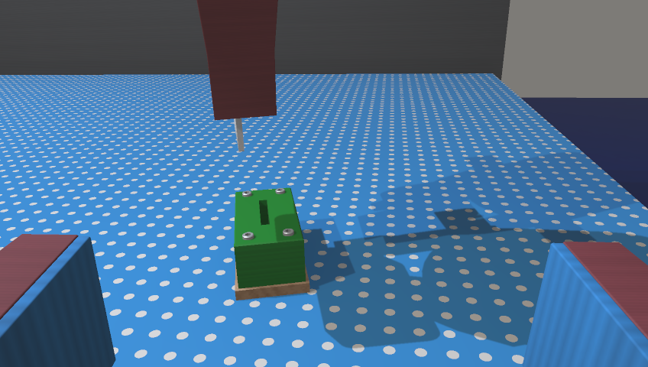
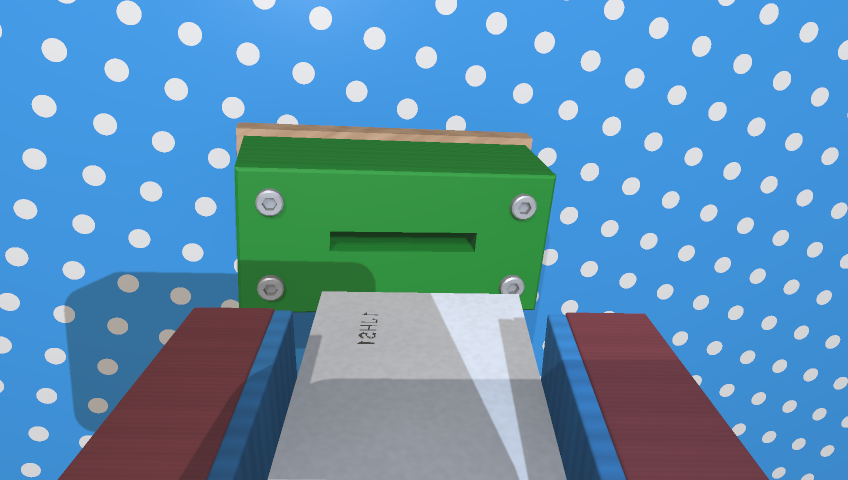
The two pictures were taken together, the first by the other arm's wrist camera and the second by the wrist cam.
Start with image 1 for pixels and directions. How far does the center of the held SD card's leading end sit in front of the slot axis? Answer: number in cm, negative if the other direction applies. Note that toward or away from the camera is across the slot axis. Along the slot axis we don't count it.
0.29
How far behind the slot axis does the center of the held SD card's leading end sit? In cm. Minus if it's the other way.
-0.29
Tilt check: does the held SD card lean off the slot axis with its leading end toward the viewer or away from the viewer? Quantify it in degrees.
Away, 9 degrees
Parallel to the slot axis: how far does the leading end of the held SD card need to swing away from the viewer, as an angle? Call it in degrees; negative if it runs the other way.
-9
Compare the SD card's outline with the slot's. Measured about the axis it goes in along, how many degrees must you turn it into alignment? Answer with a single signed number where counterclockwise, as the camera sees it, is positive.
-4 degrees
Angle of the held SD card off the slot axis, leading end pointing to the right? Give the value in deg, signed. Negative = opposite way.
0
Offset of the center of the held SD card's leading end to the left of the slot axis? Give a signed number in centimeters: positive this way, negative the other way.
0.76
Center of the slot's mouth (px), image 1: [264, 211]
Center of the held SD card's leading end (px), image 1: [239, 138]
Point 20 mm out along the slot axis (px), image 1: [260, 168]
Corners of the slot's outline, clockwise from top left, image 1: [258, 200], [266, 199], [269, 224], [260, 225]
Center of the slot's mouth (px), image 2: [404, 241]
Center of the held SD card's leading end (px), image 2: [420, 299]
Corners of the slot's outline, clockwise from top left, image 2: [330, 231], [477, 233], [474, 251], [329, 251]
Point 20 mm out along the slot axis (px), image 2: [421, 297]
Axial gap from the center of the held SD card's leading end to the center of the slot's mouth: 3.44 cm
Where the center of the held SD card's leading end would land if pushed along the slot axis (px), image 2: [389, 200]
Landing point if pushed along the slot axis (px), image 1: [246, 216]
